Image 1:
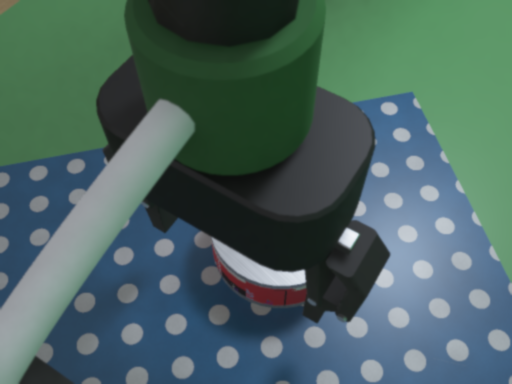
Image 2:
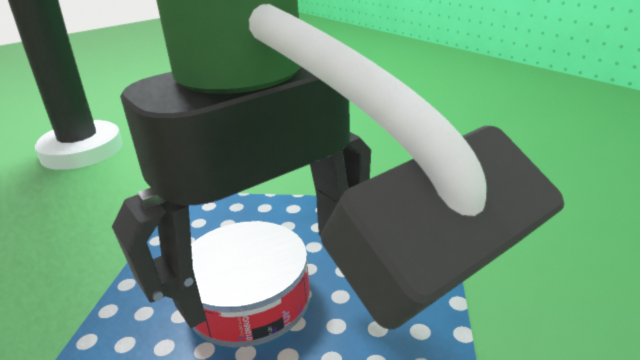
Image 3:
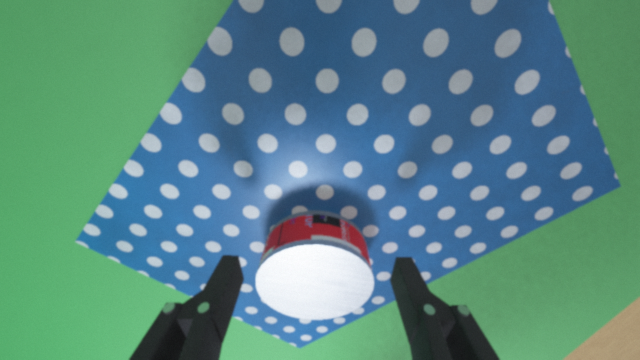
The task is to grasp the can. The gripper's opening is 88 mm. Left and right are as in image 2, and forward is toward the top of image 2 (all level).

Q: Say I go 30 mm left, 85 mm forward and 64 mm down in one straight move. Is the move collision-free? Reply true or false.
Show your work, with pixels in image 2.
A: Path of the gripper's tip: (268, 273) to (250, 263)
Height above the table: 50 mm to -13 mm
After 27 mm, a finger hits the can at (192, 292).
Answer: false
